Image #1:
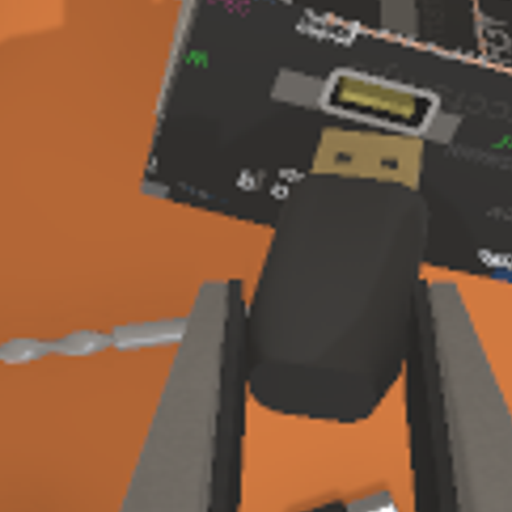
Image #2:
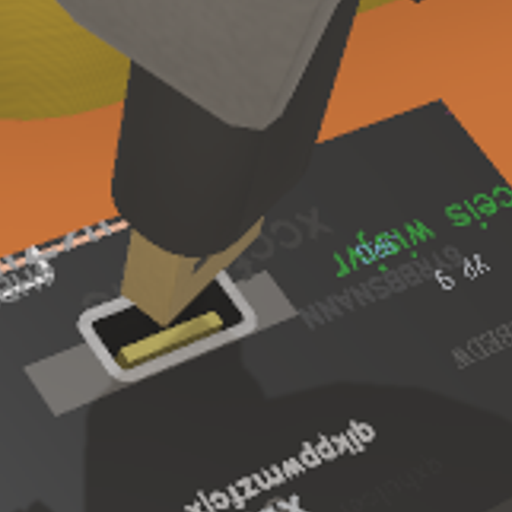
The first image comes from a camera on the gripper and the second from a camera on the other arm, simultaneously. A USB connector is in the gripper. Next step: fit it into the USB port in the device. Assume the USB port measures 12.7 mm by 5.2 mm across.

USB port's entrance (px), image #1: x=379, y=102
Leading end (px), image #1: x=372, y=147
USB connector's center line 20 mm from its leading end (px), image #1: x=346, y=256
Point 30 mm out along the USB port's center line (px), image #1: x=383, y=274
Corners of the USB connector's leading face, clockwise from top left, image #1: x=324, y=126, x=423, y=137, x=420, y=167, x=323, y=156
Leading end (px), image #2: x=190, y=264
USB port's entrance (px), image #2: x=168, y=322
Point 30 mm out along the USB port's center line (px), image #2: x=281, y=78
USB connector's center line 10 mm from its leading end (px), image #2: x=207, y=190
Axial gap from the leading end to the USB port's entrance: 8.9 mm
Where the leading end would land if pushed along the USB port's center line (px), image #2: x=160, y=328
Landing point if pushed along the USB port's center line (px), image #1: x=372, y=102

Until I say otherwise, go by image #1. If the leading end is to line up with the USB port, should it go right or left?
Right

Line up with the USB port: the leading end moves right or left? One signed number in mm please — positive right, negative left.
1.0

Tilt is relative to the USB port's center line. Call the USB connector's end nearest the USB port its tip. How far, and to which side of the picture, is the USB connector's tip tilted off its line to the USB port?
8° to the right

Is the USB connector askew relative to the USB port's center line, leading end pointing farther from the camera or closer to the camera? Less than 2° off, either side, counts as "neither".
Farther

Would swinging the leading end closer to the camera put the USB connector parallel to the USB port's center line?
Yes

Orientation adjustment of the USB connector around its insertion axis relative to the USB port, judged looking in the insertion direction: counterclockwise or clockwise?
clockwise

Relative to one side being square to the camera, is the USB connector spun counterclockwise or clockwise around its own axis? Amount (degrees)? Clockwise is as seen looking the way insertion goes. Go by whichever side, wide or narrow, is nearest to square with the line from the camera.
8° counterclockwise
